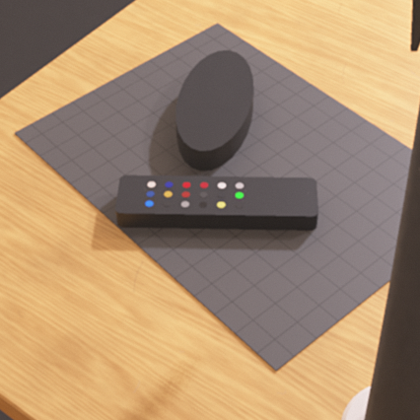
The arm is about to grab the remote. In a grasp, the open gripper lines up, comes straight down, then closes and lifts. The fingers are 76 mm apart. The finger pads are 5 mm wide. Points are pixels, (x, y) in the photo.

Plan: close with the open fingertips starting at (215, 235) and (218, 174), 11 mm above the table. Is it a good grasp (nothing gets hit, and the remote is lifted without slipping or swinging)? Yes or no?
Yes
